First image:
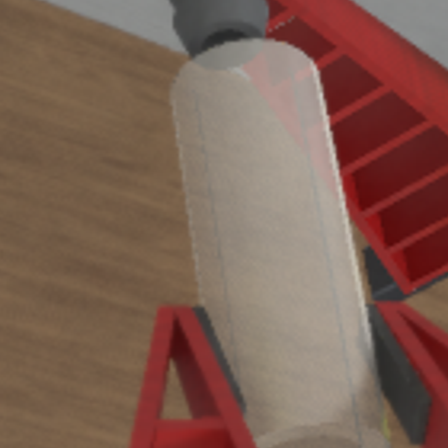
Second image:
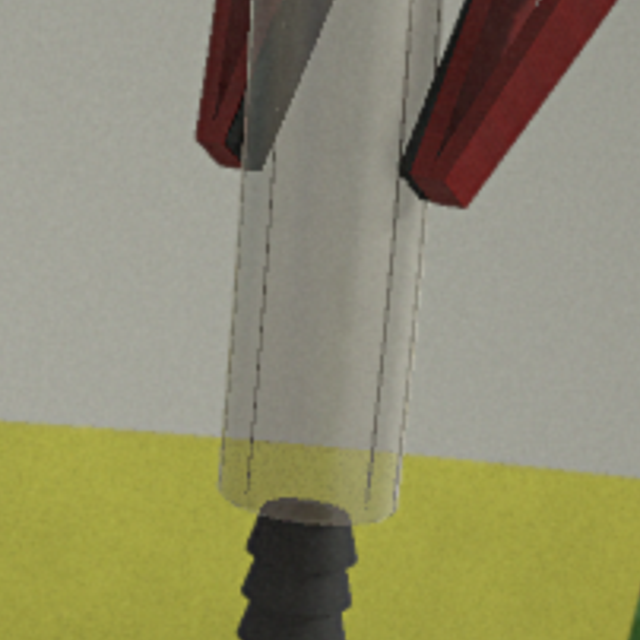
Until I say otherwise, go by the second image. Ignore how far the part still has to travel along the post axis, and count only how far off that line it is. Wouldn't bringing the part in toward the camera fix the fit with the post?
No

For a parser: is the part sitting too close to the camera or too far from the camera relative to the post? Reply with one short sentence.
It is too close to the camera.

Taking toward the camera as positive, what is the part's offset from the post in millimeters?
4.6 mm
